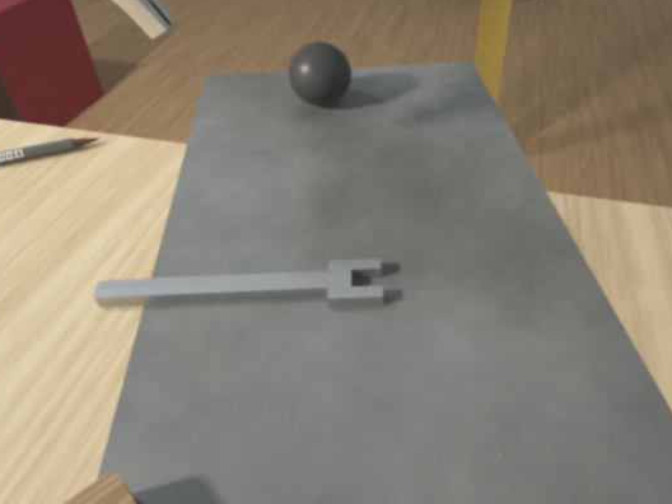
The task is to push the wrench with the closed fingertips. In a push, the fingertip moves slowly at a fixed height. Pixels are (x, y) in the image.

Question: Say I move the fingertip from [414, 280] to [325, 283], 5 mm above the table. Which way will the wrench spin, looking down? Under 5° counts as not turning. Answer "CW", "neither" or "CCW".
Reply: neither
